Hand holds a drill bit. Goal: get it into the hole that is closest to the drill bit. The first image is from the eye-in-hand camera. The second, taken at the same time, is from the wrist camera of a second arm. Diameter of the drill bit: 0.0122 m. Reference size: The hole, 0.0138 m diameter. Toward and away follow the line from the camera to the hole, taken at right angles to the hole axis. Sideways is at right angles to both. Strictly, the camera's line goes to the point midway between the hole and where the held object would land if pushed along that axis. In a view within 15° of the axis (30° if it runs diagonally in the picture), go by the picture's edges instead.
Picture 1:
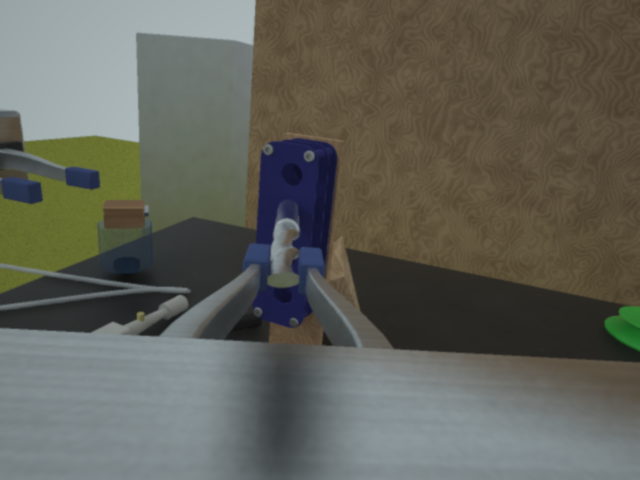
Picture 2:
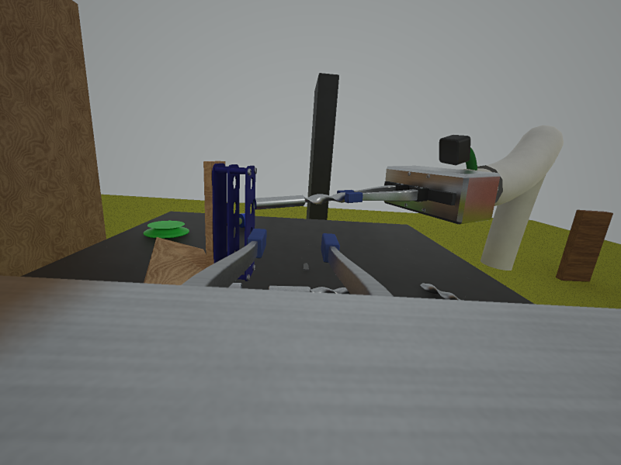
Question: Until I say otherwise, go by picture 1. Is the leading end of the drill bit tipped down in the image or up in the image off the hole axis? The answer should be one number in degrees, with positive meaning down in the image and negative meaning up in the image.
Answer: -10

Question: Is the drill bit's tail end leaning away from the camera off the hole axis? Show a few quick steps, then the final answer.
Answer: Leading end at (288, 209)
50 mm back along its center line: (286, 228)
If it were straight, that would be at (244, 229)
The difference has a component of 32.9 px towards the camera
At about 1.7 px/mm, that's 32.9 / 1.7 = 19.4 mm
Its tail end leans asin(19.4 / 50) = 23° that way, so its leading end points away from the camera
Final answer: No

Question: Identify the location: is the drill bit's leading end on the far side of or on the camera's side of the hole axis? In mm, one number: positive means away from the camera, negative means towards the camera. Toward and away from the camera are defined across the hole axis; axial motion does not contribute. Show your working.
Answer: Picture 1: leading end at (288, 209), hole at (288, 217)
Picture 2: leading end at (254, 204), hole at (251, 209)
Let g be the gap along the axis, d the offset away from picture 1's camera, and s the offset downward in picture 1
s ≈ -4.3 mm
In picture 1 it looks -2.0 mm out along the axis: 0.49 g + 0.87 d + 0.01 s = -2.0
In picture 2 it looks 2.0 mm out along the axis: 0.98 g - 0.15 d + 0.15 s = 2.0
Solving: g = 2.2 mm, d = -3.5 mm
Final answer: -3.5
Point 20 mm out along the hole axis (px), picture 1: (273, 224)
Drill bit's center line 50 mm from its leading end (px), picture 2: (299, 200)
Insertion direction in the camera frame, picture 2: [-1.00, -0.07, -0.02]
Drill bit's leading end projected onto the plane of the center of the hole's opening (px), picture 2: (251, 203)
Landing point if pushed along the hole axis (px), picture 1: (289, 208)

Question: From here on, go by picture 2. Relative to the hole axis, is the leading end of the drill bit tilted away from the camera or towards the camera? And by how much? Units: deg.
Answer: Towards, 24°

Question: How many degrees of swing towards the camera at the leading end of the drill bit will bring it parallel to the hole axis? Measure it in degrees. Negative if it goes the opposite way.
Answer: -24

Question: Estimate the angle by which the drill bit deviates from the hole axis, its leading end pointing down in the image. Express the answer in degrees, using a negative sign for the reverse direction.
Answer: 8
